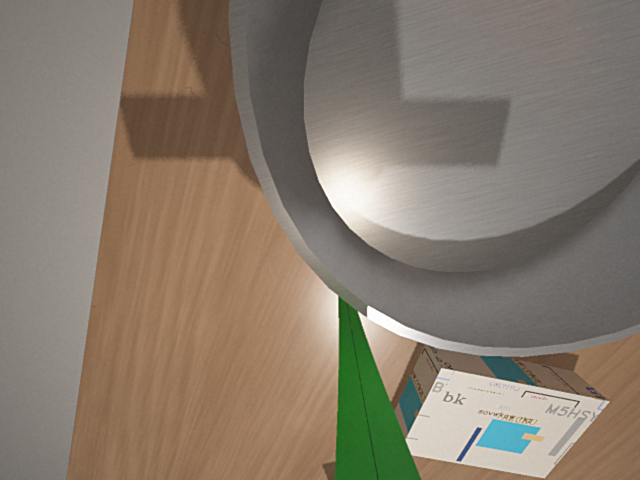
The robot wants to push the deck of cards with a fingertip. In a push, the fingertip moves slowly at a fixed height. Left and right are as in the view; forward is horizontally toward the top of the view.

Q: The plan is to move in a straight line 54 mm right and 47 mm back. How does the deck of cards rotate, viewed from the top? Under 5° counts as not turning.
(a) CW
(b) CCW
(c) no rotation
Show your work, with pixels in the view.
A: The push goes from [345, 297] to [443, 376].
In the view, it goes mostly right.
The center of mass is at [486, 411]. Projected to the push's height, it's at [483, 405].
The push's line passes through the center of mass.
Pushing right, through the center of mass, slides it with almost no turn.
Answer: c
